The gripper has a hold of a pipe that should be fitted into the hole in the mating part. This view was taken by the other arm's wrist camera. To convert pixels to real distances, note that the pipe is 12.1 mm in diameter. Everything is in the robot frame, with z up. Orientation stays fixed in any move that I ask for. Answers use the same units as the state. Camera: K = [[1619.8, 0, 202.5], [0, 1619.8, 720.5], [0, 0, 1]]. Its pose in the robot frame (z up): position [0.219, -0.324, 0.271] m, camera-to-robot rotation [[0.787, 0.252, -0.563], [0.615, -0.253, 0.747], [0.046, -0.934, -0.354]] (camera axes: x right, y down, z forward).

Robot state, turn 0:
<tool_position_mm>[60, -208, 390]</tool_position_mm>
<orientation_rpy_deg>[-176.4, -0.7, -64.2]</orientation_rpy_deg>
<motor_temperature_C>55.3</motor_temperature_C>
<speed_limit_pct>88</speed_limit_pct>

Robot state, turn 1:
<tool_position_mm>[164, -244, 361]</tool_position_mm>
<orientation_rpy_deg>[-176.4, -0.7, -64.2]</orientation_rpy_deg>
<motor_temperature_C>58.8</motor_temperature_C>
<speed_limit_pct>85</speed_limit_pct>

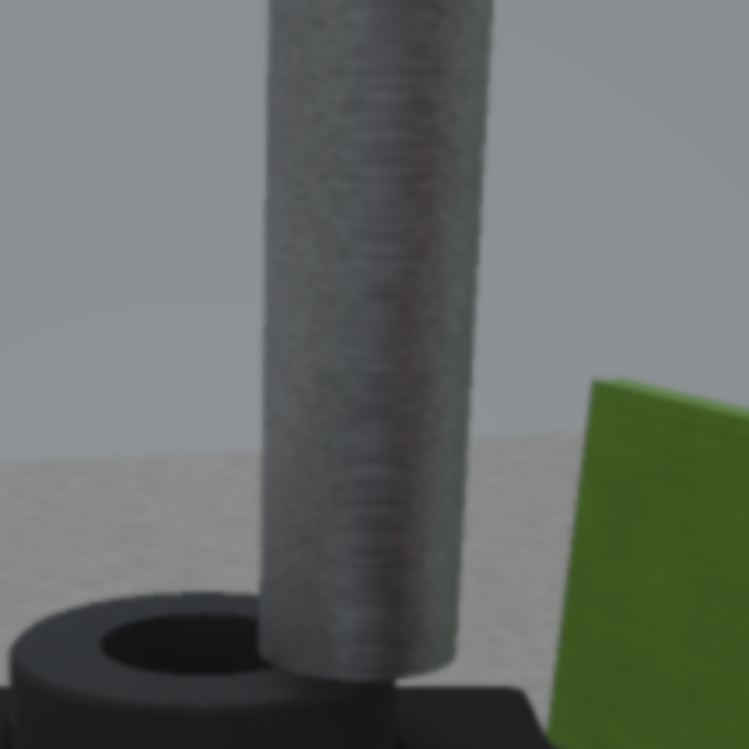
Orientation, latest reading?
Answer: [-176.4, -0.7, -64.2]
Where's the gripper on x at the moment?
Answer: 164
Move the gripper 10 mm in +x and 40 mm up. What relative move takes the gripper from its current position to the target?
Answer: [10, 0, 40]
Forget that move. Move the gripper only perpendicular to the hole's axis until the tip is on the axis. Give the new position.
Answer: [155, -248, 361]
